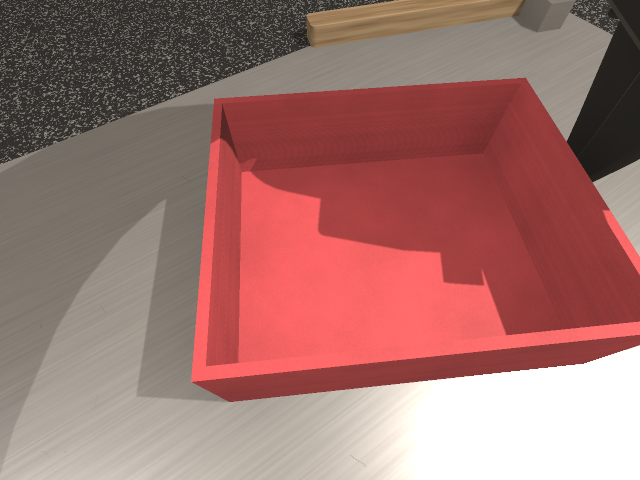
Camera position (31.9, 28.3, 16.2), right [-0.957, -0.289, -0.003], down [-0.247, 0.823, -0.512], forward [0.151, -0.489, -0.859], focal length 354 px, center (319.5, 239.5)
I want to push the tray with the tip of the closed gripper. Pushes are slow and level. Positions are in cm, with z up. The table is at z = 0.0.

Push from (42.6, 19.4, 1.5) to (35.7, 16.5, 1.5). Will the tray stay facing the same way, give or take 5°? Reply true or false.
false
